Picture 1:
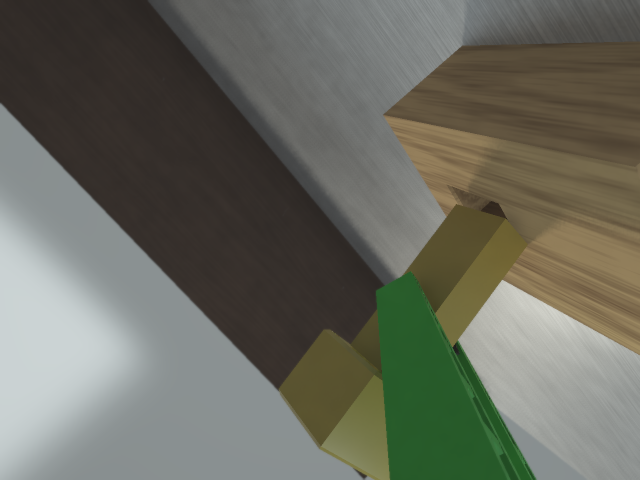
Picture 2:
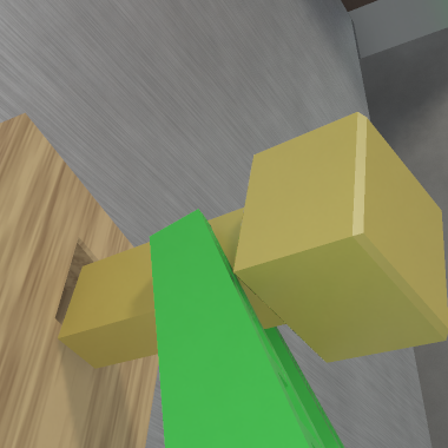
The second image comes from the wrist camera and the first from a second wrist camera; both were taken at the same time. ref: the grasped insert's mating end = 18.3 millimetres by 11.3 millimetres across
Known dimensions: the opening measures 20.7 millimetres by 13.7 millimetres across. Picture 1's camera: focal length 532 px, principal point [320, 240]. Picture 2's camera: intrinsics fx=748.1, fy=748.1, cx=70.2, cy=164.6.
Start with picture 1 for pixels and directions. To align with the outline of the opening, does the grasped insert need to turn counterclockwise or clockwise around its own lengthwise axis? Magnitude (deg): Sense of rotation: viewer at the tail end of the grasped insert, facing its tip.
0.0 degrees
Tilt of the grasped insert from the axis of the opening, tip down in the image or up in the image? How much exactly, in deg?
up, 10.3 degrees
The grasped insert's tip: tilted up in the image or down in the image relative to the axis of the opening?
up
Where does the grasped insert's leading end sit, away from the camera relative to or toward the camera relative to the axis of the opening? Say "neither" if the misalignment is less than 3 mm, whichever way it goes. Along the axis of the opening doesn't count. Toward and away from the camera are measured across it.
toward
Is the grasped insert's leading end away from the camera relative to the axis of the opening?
no
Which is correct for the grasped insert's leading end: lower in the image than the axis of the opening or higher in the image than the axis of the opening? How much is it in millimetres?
lower, 3.4 mm
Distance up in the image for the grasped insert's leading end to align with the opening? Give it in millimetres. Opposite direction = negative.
+3.4
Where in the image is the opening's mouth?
[482, 213]
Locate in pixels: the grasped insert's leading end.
[490, 223]
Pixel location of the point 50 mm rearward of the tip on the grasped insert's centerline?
[375, 378]
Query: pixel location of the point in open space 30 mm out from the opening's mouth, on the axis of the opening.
[401, 287]
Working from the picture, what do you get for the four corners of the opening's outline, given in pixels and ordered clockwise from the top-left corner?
[448, 186], [497, 205], [518, 242], [469, 220]
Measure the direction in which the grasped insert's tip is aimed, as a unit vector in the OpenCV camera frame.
[0.61, -0.79, 0.08]
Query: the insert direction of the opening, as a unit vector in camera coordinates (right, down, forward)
[0.74, -0.66, 0.09]
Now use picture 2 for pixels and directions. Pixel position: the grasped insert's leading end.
[88, 316]
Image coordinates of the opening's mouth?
[86, 296]
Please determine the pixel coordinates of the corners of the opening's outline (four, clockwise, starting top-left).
[79, 241], [112, 279], [94, 355], [58, 317]
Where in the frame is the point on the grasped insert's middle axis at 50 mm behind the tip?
[296, 253]
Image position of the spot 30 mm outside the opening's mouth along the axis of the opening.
[211, 267]
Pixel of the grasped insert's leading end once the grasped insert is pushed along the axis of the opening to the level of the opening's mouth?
[81, 317]
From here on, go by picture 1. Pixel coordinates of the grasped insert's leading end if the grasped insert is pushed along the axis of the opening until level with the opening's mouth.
[495, 219]
